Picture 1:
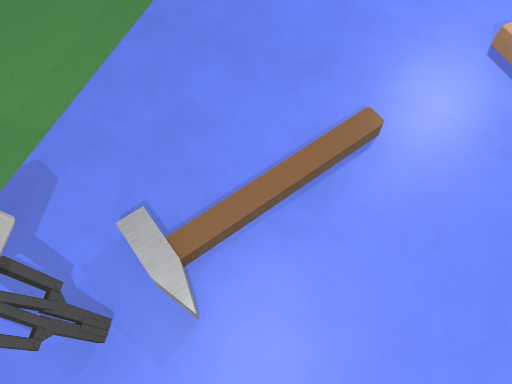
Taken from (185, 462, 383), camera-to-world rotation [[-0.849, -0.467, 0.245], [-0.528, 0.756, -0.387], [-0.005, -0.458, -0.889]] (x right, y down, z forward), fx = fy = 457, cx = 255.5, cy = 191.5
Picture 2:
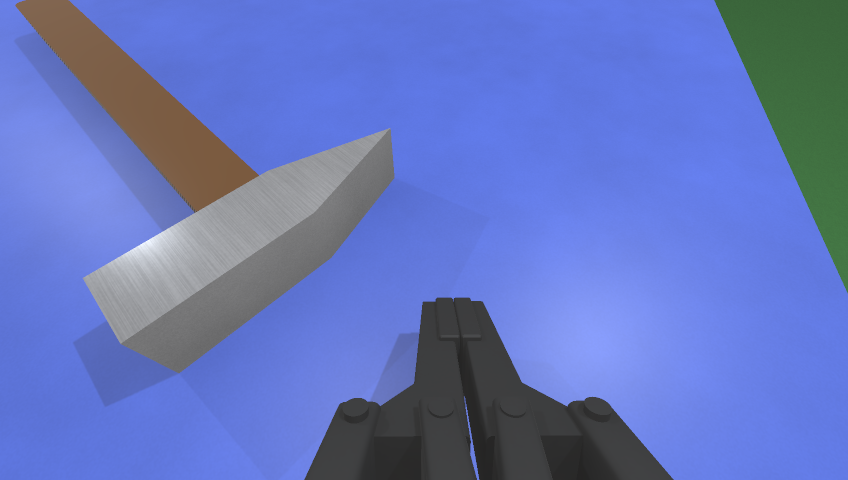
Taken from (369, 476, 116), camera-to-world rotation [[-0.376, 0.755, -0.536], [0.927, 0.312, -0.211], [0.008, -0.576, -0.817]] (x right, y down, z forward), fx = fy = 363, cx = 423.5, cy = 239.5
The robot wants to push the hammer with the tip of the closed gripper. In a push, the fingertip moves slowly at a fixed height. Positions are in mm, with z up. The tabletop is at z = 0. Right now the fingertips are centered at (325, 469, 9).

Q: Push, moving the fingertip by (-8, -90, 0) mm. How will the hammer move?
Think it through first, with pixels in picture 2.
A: The push goes from (452, 323) to (233, 219).
In picture 2, it goes mostly left.
The center of mass is at (235, 217). Projected to the push's height, it's at (240, 224).
The push's line passes through the center of mass.
Pushing left, through the center of mass, slides it with almost no turn.
Answer: It slides along with almost no turn.

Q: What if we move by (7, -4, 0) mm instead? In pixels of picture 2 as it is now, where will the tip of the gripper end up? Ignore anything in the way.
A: (431, 340)

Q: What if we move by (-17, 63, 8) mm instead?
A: (686, 339)

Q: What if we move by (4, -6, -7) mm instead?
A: (429, 337)

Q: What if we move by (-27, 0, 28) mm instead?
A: (490, 205)
